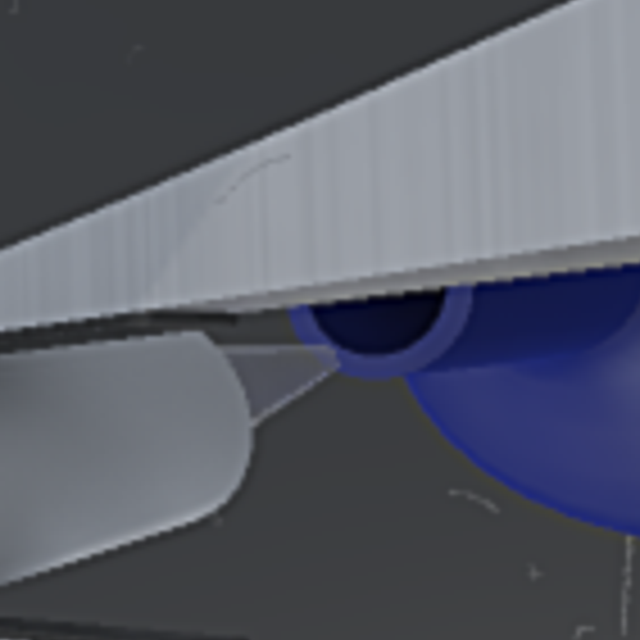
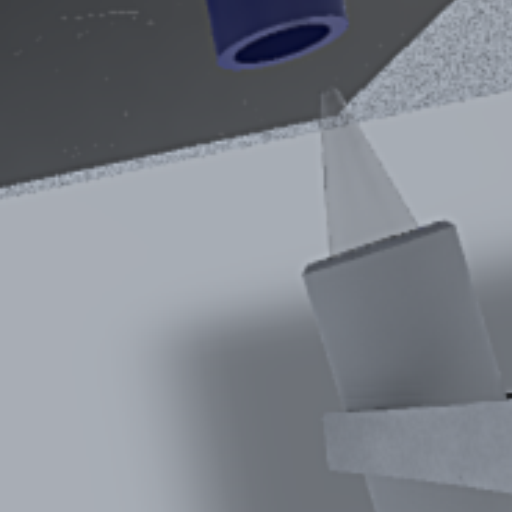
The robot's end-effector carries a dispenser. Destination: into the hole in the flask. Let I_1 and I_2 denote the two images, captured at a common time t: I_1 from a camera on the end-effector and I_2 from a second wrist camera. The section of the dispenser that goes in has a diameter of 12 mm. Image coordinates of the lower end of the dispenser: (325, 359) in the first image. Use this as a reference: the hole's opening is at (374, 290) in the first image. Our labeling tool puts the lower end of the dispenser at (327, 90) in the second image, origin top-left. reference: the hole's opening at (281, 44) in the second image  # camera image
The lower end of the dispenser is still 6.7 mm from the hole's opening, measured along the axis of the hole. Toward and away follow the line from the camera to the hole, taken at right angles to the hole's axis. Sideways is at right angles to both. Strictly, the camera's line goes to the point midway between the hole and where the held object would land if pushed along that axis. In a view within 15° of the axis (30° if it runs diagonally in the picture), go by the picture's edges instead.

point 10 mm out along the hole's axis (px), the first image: (295, 297)
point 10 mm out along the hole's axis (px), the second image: (294, 118)
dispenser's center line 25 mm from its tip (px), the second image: (380, 265)
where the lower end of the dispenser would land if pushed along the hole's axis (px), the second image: (318, 42)
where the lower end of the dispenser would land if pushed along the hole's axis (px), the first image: (377, 354)

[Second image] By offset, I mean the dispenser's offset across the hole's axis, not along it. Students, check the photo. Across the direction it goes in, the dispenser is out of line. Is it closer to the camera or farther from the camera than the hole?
Farther

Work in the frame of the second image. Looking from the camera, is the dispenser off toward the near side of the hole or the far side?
Far side
